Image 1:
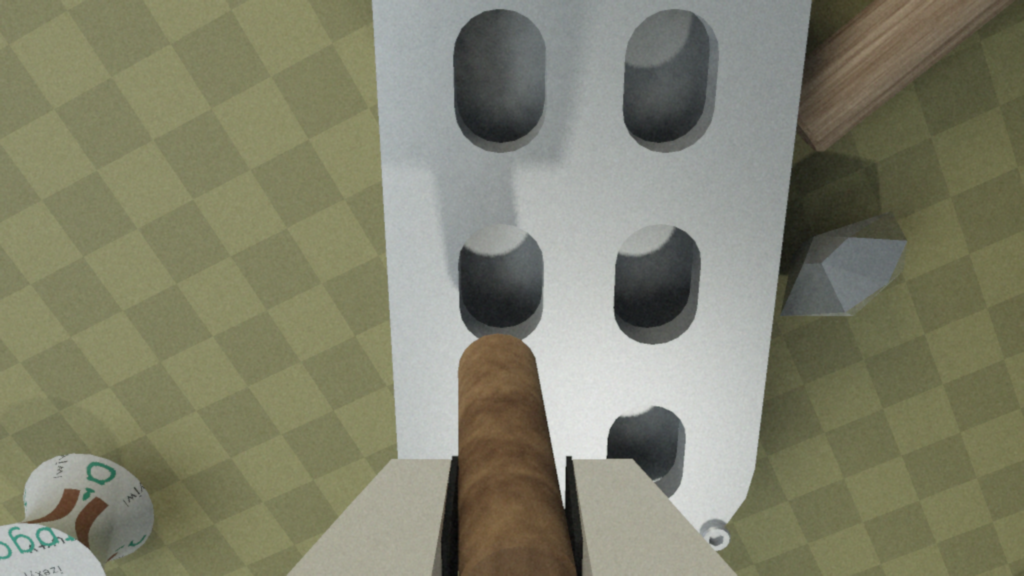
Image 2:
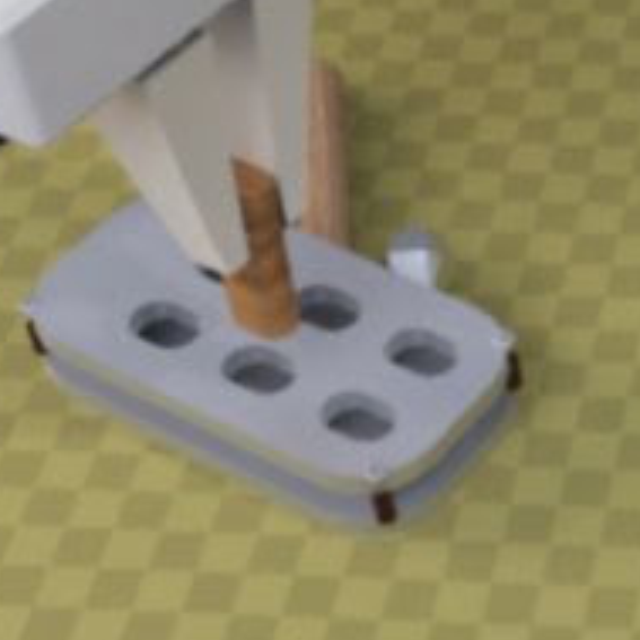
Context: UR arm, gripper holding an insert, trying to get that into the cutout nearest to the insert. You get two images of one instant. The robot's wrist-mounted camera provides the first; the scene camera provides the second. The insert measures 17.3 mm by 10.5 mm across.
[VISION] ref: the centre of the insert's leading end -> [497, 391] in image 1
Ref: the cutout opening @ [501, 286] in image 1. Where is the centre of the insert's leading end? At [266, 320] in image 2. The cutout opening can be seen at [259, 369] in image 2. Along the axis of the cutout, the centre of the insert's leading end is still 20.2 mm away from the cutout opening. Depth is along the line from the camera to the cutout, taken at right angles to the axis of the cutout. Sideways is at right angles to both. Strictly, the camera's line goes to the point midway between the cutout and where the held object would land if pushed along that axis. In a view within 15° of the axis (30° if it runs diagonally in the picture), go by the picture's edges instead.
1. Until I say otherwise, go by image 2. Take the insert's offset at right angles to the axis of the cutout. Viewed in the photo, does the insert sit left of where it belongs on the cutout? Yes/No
No
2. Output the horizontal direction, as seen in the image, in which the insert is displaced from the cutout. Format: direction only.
right
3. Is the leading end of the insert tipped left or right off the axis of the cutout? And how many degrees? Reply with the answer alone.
left, 2°
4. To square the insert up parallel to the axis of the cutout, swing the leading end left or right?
right
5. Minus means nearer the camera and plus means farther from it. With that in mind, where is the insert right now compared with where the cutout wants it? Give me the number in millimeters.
-5.5 mm
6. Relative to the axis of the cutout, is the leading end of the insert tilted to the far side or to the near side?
near side
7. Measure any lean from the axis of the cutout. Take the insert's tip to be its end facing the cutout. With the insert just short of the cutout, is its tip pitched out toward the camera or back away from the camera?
Out toward the camera
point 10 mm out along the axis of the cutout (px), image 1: [500, 313]
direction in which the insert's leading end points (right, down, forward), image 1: [-0.06, -0.36, 0.93]
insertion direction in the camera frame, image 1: [0.00, -0.38, 0.92]
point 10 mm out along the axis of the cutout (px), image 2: [252, 340]
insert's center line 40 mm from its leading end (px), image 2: [239, 187]
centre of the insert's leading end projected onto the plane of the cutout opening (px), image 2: [281, 380]
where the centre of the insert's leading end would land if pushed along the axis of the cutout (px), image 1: [499, 327]
